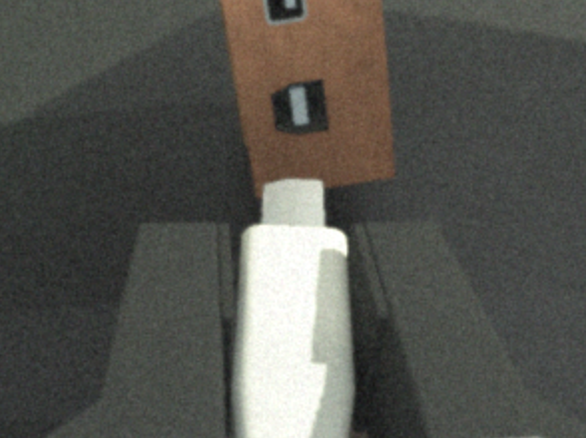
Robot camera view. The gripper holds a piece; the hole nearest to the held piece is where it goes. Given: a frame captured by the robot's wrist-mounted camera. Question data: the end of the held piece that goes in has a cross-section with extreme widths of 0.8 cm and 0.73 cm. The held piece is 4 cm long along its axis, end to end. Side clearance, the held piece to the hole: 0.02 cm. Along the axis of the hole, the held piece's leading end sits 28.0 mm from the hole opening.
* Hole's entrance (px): (299, 108)
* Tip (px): (291, 201)
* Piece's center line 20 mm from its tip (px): (290, 320)
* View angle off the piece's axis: 41.6°
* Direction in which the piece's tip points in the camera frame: [0.06, -0.68, 0.73]
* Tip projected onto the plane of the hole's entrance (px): (273, 107)
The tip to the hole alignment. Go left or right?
Right
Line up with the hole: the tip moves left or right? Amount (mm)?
4.1 mm right
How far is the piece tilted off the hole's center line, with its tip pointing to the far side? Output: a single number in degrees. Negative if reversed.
-7.6
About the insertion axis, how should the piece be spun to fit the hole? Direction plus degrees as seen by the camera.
CCW 10.5°
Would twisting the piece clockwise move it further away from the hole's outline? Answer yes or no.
Yes
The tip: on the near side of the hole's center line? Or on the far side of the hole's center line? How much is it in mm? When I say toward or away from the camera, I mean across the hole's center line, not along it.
1.2 mm to the near side
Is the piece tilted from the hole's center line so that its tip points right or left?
Right
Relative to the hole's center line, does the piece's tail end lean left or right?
Left
